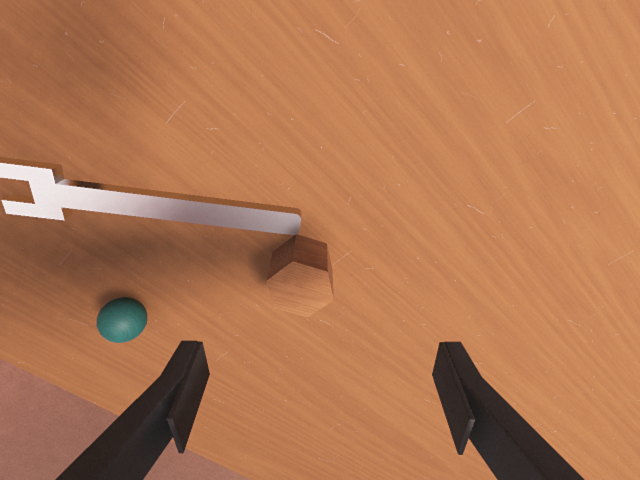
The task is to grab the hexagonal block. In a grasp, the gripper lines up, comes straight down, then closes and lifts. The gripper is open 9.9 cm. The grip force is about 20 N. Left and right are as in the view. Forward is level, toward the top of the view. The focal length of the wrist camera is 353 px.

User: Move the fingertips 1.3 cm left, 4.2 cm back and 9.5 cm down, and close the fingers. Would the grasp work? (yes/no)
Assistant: no

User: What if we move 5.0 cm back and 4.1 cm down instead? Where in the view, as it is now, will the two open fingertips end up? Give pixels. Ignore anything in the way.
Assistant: (239, 362) and (402, 362)

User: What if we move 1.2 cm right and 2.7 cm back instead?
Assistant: (241, 397) and (451, 398)

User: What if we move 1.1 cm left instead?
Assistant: (180, 357) and (408, 358)

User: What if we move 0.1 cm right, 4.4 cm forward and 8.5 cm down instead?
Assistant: (237, 189) and (408, 190)

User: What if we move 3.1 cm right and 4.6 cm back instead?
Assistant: (283, 422) and (482, 423)

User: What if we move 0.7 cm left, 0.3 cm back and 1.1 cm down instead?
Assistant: (199, 344) and (411, 345)

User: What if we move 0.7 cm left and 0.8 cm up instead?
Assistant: (184, 372) and (423, 373)
